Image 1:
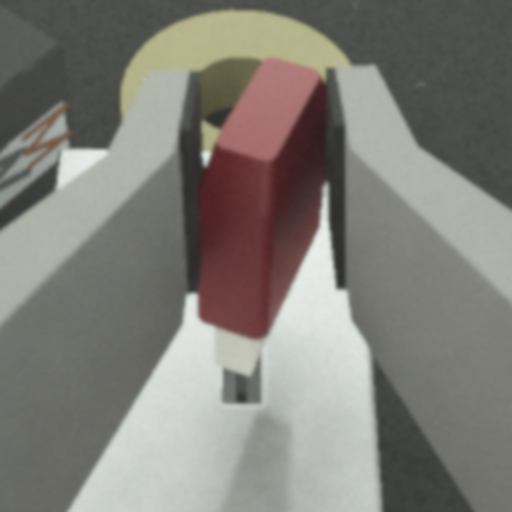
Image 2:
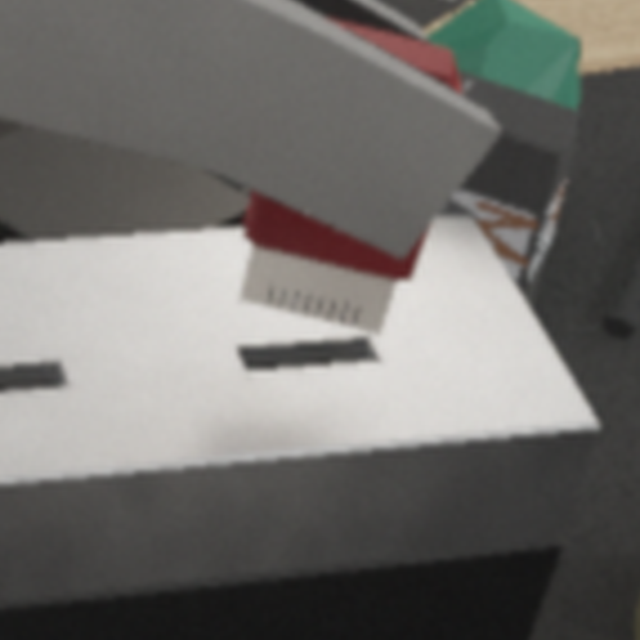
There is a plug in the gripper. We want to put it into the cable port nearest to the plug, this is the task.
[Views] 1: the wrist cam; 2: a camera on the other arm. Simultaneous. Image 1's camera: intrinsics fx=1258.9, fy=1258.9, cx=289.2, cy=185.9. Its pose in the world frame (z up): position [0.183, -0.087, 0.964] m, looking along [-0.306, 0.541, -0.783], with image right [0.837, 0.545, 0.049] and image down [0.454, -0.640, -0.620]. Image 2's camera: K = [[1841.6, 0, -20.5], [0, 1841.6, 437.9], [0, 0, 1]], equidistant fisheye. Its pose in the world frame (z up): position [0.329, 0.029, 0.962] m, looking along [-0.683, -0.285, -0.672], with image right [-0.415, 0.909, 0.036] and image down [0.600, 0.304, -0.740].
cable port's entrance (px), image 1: (242, 343)
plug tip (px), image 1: (258, 318)
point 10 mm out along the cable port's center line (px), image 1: (243, 306)
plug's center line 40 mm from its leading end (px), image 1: (269, 110)
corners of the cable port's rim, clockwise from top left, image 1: (223, 285), (261, 286), (262, 404), (221, 403)
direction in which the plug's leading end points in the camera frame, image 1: [-0.05, 0.69, 0.73]
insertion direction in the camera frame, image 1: [-0.05, 0.62, 0.78]
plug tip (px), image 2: (310, 308)
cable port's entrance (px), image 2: (308, 354)
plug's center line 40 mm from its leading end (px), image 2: (384, 50)
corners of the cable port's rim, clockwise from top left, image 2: (233, 346), (369, 335), (382, 361), (245, 373)
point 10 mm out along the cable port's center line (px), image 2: (319, 297)
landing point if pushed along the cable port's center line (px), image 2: (299, 364)
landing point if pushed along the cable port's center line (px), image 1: (256, 354)

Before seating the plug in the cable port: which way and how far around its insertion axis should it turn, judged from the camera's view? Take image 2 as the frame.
counterclockwise 22°

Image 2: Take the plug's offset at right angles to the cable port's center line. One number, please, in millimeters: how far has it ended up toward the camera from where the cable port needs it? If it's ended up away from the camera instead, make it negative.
+2.7 mm

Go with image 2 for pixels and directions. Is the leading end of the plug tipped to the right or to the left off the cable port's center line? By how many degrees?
left, 5°

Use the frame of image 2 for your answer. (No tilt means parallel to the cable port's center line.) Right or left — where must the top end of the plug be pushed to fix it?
It must be pushed to the left.

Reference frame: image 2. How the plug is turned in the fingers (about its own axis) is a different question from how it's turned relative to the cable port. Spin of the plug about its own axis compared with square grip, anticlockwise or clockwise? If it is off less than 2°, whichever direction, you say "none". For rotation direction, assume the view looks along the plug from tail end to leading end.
clockwise

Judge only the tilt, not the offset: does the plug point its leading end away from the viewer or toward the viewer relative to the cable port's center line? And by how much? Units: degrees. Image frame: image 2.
toward, 2°

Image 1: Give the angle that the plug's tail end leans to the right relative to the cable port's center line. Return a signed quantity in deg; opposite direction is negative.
0

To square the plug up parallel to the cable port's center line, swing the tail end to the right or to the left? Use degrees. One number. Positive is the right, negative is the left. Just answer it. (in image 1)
0
